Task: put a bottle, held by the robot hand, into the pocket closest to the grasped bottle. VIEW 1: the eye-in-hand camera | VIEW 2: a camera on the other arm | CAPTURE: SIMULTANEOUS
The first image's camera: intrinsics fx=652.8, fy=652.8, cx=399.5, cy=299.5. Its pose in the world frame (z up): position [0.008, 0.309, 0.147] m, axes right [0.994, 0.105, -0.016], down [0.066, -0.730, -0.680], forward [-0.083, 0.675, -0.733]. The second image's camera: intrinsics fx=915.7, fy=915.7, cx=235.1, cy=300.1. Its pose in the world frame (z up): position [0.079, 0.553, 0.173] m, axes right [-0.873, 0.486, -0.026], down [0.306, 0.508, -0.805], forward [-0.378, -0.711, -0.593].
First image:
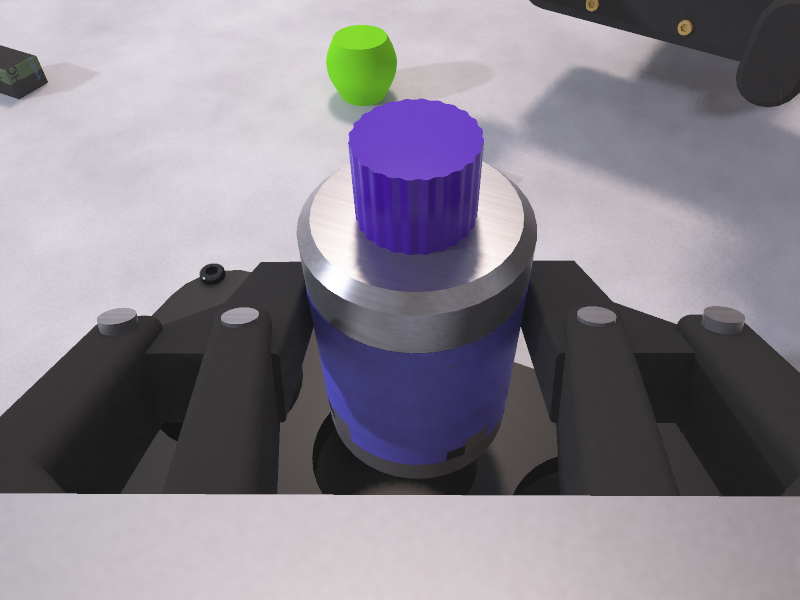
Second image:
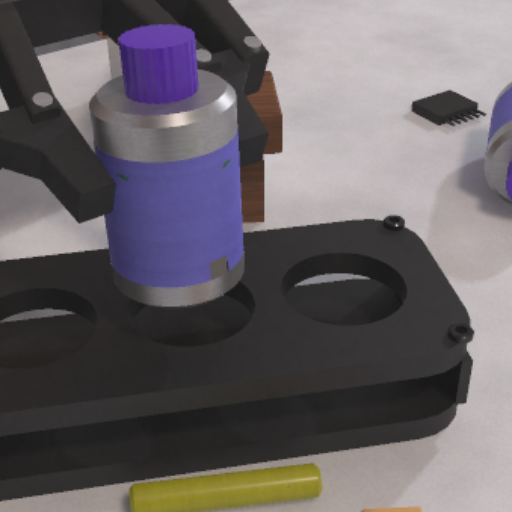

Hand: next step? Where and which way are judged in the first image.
Tilt the bottle's top 3 degrees away from the viewer, pivoting on its leading end. Move the bottle 4.5 mm to the left and 2.8 mm toward the viewer. Then push it straight in.
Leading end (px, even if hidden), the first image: (417, 403)
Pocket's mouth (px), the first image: (395, 451)
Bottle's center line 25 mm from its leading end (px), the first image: (416, 322)
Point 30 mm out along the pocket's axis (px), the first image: (391, 360)
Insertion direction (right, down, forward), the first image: [0.02, 0.68, 0.73]
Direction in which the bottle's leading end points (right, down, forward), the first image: [0.02, 0.65, 0.76]
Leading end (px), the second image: (179, 276)
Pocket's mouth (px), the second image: (191, 306)
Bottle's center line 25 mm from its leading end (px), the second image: (171, 187)
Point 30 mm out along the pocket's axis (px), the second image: (184, 207)
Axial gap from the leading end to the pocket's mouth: 13.1 mm
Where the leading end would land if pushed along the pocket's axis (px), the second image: (182, 317)
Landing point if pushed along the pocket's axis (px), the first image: (417, 438)

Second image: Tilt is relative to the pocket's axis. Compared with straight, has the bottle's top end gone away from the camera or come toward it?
Away

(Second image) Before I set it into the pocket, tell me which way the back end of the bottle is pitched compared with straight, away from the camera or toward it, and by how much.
Away from the camera by 2°

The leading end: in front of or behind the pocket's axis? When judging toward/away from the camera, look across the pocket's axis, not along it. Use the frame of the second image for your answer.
In front

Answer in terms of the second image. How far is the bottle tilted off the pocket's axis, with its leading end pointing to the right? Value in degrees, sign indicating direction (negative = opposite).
1
